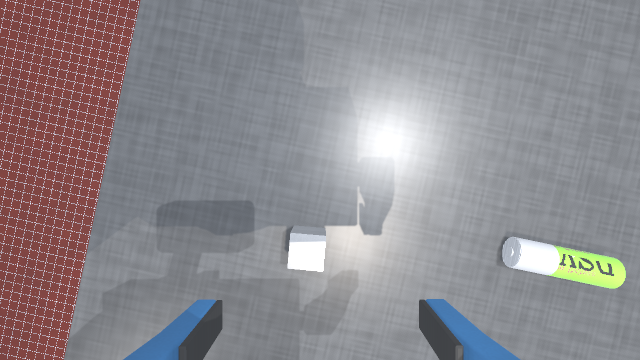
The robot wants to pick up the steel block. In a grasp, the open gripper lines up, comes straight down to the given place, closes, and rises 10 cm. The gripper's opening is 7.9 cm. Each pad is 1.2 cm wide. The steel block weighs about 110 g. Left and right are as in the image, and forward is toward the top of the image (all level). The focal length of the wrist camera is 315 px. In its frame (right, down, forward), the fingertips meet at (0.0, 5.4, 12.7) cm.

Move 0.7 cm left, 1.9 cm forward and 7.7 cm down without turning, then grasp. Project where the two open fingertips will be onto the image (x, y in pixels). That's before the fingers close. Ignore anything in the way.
(248, 232) and (370, 232)

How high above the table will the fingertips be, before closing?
2.2 cm

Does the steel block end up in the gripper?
Yes.

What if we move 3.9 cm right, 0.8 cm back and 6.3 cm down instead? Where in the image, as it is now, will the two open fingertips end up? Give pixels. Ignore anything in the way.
(319, 280) and (450, 280)

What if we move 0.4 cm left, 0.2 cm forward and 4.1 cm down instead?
(239, 276) and (387, 275)
